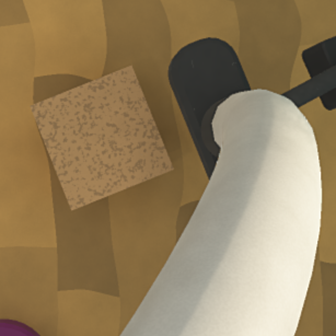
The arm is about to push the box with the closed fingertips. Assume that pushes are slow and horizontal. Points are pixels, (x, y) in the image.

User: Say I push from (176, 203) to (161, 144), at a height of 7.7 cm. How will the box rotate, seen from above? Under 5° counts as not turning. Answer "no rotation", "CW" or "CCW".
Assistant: CCW
